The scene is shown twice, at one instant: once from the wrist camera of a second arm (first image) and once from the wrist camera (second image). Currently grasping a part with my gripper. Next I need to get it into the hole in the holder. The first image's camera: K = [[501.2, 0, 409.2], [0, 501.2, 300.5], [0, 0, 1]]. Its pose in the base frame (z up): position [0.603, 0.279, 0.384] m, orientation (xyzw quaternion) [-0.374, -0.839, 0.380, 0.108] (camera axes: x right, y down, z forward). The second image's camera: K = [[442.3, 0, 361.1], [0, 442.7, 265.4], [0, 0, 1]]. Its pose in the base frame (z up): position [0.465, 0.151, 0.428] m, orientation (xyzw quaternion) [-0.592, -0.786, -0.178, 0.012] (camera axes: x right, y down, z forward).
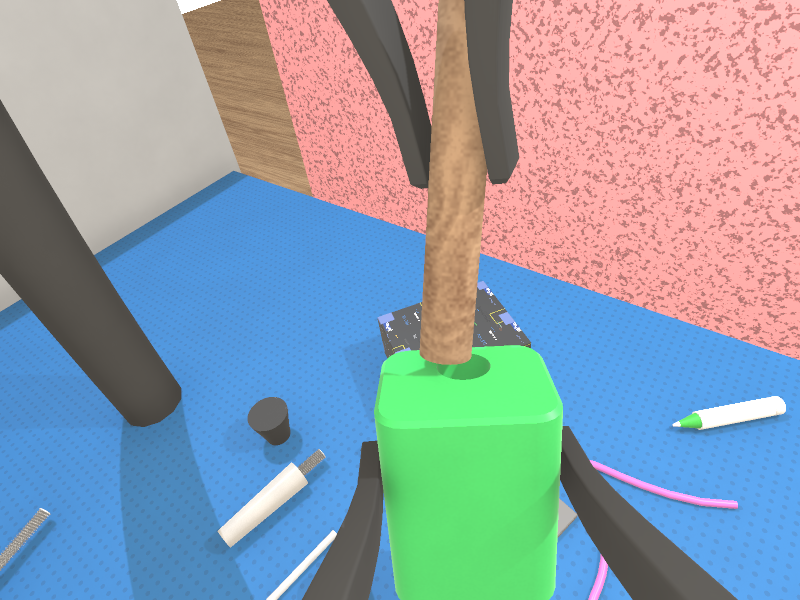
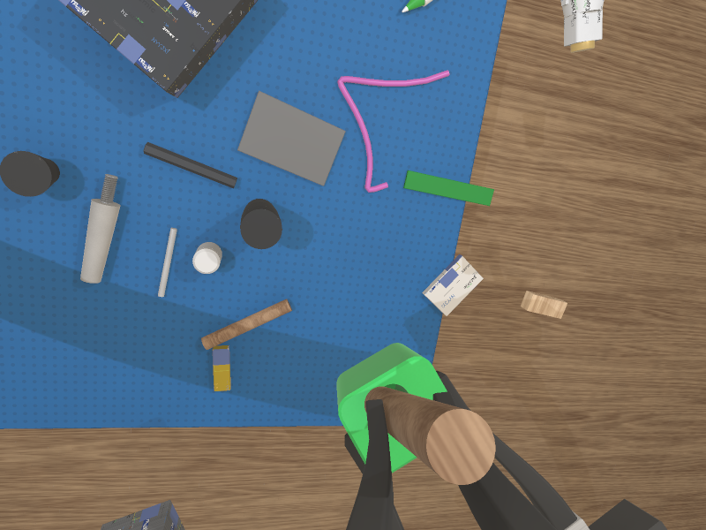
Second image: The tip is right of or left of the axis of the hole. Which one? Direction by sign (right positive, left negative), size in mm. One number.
-4.8
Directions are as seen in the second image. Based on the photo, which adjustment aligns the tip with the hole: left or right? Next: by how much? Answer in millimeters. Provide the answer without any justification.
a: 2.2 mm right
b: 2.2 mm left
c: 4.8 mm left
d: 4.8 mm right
d
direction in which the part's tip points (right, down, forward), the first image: [-0.04, 0.96, 0.28]
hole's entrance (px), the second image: [393, 401]
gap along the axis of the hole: 2.4 mm
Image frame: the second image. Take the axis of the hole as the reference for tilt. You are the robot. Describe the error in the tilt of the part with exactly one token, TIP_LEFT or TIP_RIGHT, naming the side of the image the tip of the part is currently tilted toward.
TIP_LEFT
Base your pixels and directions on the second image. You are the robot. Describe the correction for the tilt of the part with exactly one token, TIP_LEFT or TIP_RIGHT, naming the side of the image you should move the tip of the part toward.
TIP_RIGHT
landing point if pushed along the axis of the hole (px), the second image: [380, 402]
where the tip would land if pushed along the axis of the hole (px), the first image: [445, 362]
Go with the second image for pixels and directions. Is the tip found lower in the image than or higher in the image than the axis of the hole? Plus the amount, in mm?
0.4 mm lower
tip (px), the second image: [381, 404]
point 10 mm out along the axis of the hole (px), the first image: [461, 330]
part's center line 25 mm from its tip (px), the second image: [393, 410]
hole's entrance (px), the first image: [463, 365]
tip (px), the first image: [445, 354]
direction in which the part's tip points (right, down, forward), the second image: [-0.12, 0.22, 0.97]
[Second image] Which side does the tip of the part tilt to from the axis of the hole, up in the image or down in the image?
down
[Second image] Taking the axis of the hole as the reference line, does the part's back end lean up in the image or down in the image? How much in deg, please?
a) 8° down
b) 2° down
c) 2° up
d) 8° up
d
